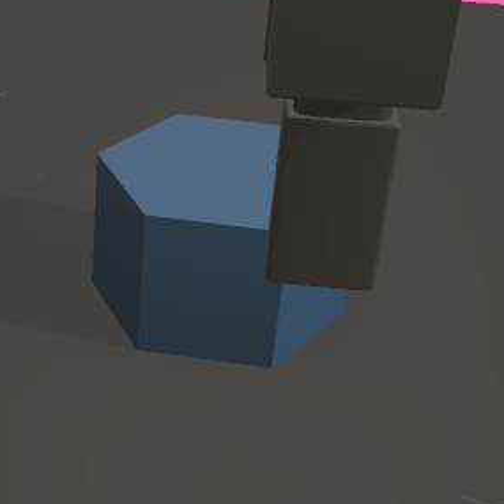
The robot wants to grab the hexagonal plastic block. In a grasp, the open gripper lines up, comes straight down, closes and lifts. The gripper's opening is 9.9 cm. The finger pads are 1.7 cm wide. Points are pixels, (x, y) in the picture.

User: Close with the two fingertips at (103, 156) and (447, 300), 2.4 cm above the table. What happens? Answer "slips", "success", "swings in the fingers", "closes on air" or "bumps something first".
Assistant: success
